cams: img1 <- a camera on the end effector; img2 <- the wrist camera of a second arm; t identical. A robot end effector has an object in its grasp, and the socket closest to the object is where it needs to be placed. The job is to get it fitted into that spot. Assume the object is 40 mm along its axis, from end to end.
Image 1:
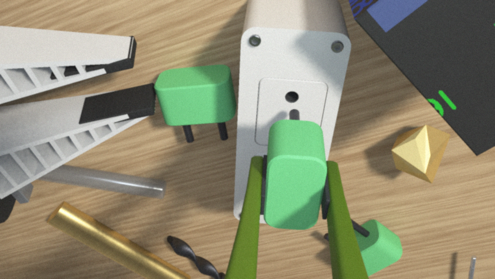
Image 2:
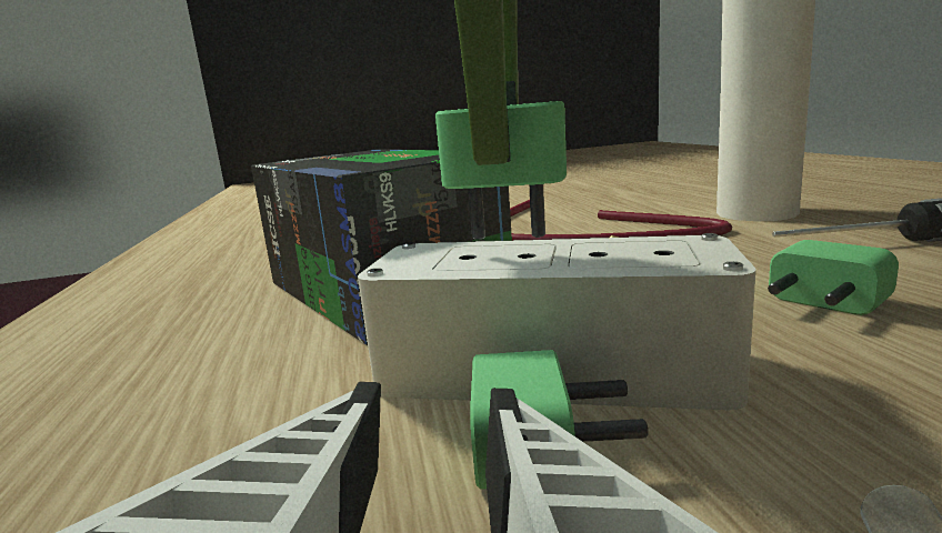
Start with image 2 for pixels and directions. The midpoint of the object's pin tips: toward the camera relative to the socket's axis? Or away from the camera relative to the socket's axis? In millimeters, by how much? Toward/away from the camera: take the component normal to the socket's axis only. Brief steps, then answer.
Image 2: tip at (508, 237), socket at (496, 256)
Image 1: tip at (292, 130), socket at (289, 115)
Let g be the gap along the axis, d the offset away from image 2's camera, and s the offset to the right in image 2
s ≈ 4.1 mm
In image 2 it looks 5.8 mm out along the axis: 0.96 g + 0.26 d = 5.8
In image 1 it looks 1.1 mm across the axis (right is positive): 1.0 d + 0.06 s = 1.1
Solving: g = 5.8 mm, d = 0.9 mm
Final answer: away, 0.9 mm

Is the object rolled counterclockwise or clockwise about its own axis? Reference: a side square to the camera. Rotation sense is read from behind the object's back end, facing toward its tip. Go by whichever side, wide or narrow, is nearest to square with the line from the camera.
clockwise

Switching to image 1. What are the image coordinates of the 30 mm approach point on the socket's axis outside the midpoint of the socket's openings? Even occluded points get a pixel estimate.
(290, 159)

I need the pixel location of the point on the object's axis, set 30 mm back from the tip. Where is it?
(293, 177)

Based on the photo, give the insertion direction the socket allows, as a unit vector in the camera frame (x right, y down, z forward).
[0.07, -0.61, 0.79]

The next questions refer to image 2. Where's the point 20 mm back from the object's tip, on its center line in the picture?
(504, 173)

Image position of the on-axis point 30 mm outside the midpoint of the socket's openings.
(490, 161)

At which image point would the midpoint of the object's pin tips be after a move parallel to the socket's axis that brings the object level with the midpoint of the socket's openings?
(509, 255)

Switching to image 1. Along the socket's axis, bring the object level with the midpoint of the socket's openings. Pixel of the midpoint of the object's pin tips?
(292, 122)
